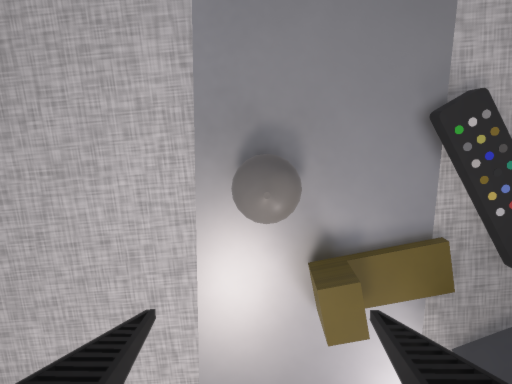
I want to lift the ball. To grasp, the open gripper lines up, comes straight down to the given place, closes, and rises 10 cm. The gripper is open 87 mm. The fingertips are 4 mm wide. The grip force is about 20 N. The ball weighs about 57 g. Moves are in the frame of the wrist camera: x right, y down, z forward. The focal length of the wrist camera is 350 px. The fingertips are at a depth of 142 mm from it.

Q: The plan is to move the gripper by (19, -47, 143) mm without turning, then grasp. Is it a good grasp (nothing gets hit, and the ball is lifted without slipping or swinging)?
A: Yes

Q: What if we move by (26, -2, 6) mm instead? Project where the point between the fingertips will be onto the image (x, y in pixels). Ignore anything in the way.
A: (324, 305)
